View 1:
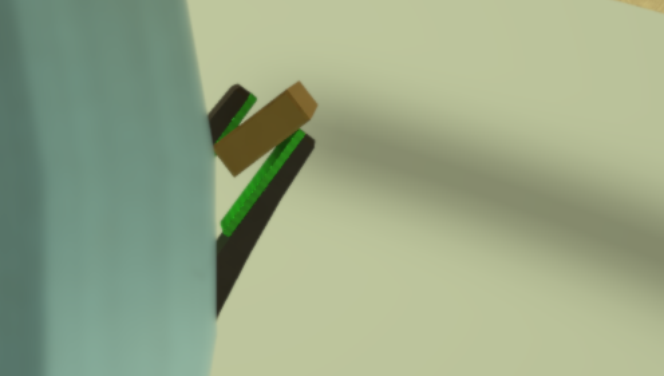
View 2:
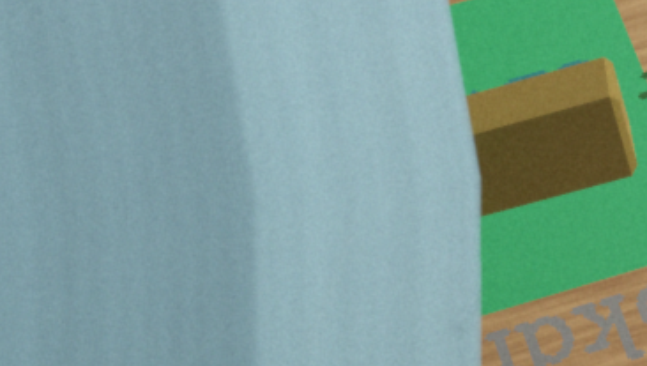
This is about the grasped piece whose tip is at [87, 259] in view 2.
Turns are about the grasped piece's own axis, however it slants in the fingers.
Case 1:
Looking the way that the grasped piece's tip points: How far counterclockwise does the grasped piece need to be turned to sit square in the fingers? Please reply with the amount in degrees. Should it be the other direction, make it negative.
-15
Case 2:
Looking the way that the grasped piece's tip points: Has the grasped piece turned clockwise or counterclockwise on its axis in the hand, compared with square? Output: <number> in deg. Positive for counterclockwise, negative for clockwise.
15
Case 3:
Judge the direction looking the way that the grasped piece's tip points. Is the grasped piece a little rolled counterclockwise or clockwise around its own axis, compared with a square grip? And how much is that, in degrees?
Counterclockwise, 15 degrees
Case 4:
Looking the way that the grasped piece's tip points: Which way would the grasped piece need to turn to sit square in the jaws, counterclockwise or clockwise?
Clockwise
